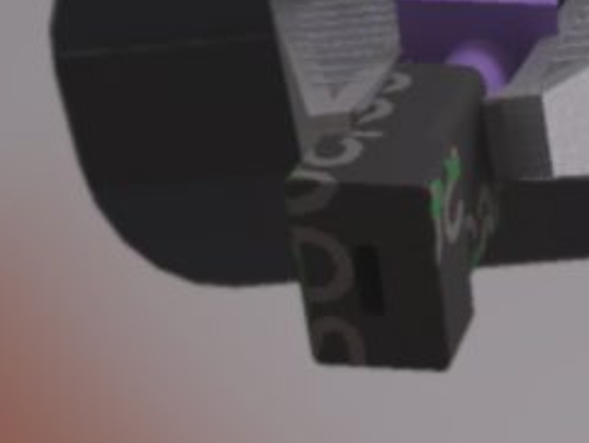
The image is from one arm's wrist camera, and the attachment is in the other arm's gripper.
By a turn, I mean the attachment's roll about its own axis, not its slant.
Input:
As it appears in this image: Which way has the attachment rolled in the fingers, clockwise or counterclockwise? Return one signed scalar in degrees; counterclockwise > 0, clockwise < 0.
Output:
-7
